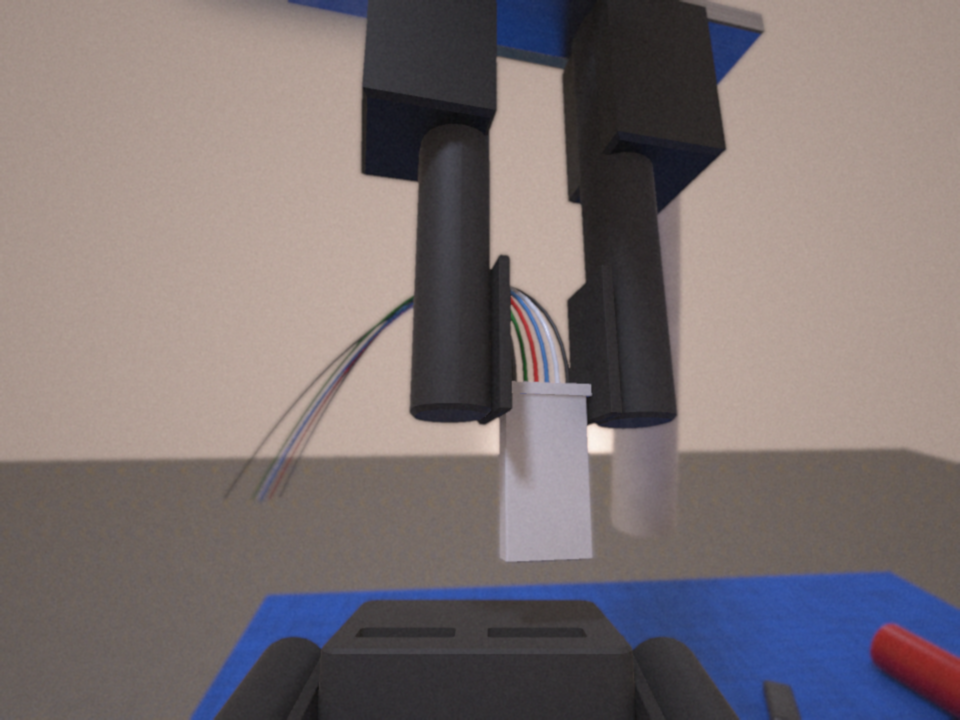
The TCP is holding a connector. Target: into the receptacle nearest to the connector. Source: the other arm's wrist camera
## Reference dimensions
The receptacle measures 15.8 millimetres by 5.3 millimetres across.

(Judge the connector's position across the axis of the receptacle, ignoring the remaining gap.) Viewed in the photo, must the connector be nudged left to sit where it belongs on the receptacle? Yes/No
Yes
